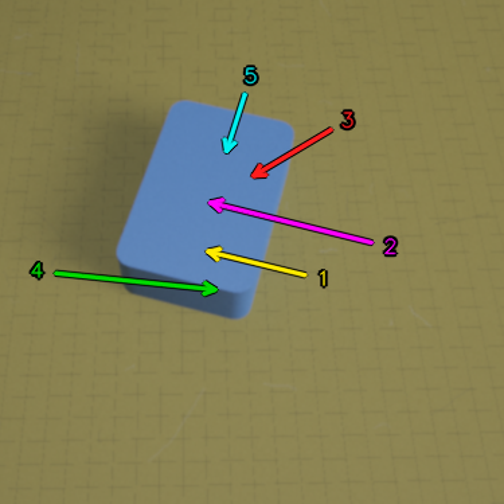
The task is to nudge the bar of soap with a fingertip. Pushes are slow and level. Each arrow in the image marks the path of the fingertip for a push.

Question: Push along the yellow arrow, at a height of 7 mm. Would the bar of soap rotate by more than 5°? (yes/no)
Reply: yes
